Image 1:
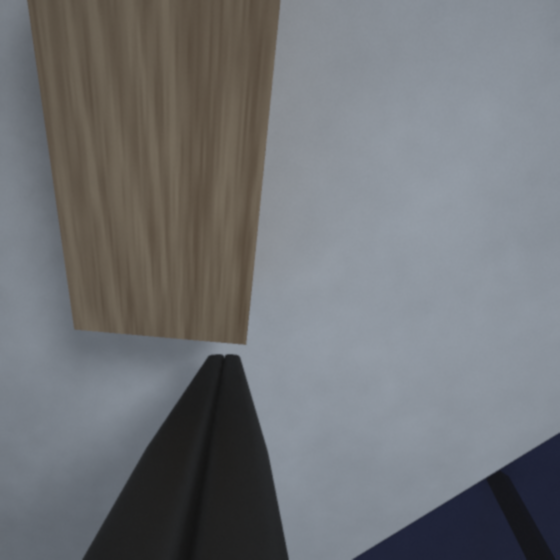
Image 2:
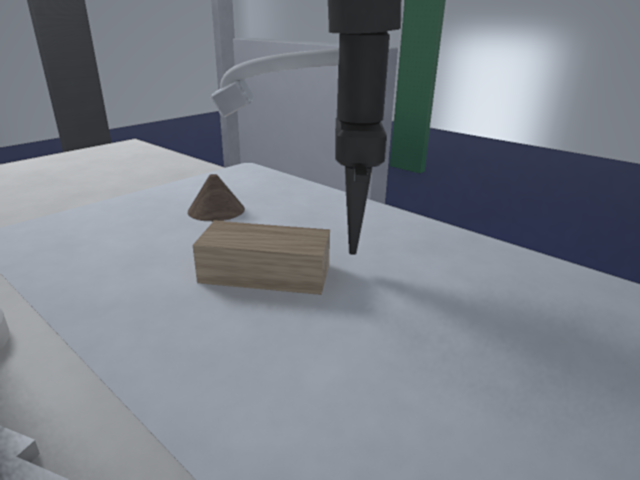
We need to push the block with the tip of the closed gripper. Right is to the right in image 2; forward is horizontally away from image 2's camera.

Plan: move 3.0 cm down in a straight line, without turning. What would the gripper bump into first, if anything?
The table
